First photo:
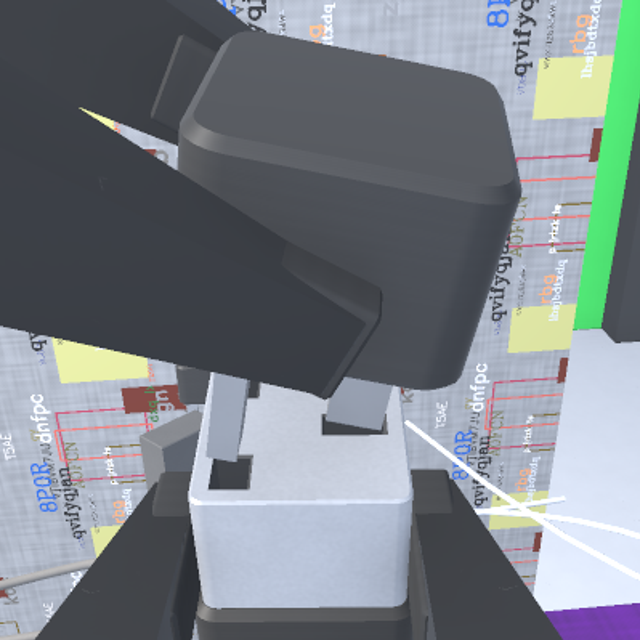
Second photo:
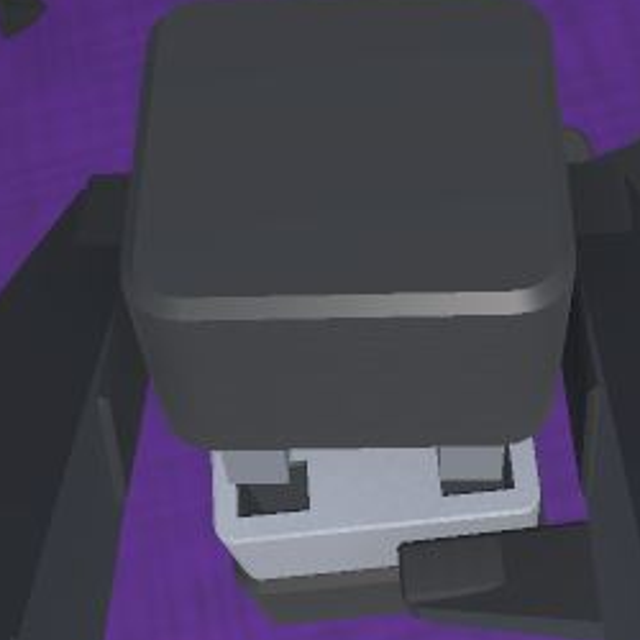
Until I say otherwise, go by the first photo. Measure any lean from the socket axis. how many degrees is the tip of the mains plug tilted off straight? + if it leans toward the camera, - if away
-4°
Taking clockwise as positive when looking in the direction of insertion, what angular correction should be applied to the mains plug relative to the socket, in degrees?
-4°
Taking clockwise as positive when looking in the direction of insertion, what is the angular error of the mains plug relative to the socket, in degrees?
4°
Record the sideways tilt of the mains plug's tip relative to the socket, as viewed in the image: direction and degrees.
Left, 10°
